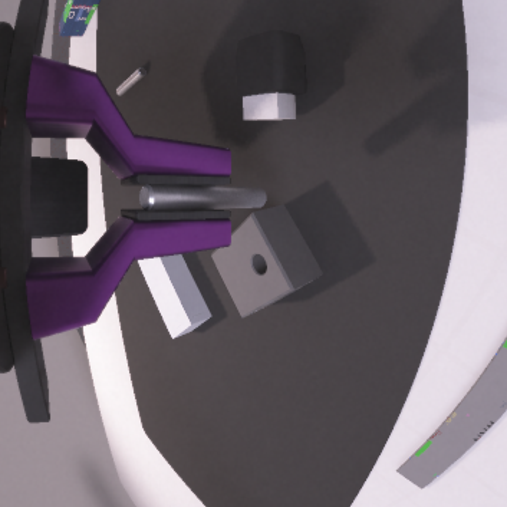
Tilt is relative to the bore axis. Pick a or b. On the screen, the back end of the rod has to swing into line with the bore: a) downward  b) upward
a
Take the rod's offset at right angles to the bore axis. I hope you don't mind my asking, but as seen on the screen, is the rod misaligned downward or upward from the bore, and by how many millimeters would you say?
Upward, 22 mm
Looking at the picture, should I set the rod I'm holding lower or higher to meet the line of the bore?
lower
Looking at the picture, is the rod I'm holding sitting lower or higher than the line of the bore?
higher
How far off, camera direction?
16 mm too close to the camera.
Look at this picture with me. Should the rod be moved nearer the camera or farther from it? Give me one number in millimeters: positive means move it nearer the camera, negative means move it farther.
-16 mm
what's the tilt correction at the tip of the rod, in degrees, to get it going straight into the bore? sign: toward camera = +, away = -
+8.3°
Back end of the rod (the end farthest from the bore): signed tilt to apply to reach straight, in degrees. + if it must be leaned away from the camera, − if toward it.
8.3°
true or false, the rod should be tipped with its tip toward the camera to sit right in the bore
true
